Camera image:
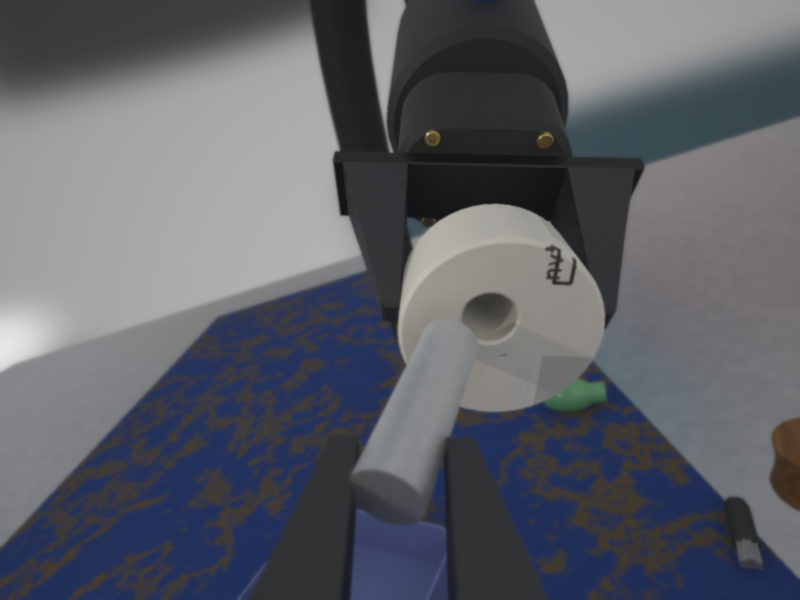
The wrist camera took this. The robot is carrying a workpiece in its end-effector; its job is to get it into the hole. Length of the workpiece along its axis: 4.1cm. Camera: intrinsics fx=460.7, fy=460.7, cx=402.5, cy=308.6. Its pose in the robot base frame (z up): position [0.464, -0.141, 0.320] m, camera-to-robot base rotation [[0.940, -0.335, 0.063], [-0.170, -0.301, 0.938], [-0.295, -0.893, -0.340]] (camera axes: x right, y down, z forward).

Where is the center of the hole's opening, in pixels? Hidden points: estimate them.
[489, 319]
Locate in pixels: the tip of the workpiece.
[449, 342]
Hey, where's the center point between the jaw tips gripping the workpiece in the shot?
[401, 443]
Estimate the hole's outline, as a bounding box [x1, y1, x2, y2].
[461, 294, 517, 342]
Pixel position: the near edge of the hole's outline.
[486, 295]
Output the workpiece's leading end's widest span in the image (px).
57
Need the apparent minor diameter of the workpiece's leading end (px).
44
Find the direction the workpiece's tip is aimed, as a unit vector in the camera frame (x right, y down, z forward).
[0.32, -0.52, 0.80]
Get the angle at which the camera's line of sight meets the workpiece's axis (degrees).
38.3
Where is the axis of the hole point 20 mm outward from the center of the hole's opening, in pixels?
[502, 370]
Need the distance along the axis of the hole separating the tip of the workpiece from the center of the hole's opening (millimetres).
7
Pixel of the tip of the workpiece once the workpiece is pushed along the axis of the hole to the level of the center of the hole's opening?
[448, 327]
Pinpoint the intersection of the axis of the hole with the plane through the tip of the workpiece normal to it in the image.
[493, 334]
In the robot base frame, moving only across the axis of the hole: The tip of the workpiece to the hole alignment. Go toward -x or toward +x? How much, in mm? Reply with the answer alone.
9 mm +x
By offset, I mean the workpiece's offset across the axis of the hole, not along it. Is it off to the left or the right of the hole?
left
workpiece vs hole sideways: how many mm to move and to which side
10 mm, right
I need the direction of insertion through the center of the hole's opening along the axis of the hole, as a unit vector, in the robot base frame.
[0.26, 0.96, 0.12]
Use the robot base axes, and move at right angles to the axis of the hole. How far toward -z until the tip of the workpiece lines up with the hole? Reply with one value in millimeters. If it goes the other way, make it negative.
1
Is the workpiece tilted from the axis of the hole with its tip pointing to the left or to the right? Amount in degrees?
16.4° right
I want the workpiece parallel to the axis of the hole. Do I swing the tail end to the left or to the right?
right
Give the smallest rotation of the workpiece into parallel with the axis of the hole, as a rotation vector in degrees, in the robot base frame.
[0, -2, 16]
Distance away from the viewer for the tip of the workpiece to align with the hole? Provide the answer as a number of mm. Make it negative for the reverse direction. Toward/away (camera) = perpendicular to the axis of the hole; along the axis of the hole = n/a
0
